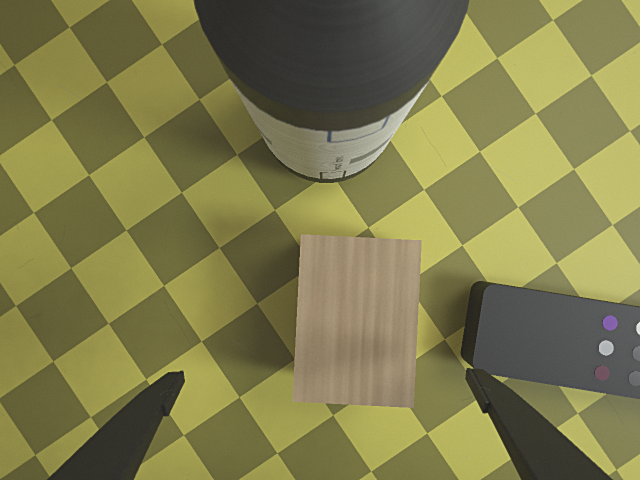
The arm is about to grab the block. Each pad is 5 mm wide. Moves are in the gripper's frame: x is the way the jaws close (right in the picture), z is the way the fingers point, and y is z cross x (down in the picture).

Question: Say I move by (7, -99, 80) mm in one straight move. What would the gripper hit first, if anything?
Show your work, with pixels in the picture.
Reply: Path of the gripper's tip: (324, 374) to (335, 95)
Height above the table: 58 mm to 16 mm
After 93 mm, the body of the gripper hits the bottle at (340, 111).
Answer: The bottle

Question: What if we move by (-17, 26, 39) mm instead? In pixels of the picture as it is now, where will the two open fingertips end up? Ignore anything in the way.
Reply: (181, 368) and (397, 366)

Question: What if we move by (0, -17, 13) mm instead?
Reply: (189, 319) and (459, 316)

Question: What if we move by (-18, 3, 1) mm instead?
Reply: (139, 381) and (417, 379)

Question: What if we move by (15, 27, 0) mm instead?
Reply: (231, 430) and (497, 428)

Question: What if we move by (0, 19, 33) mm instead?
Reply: (211, 363) and (437, 361)

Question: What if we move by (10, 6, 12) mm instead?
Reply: (219, 368) and (477, 365)

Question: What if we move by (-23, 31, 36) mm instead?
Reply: (168, 382) and (386, 380)
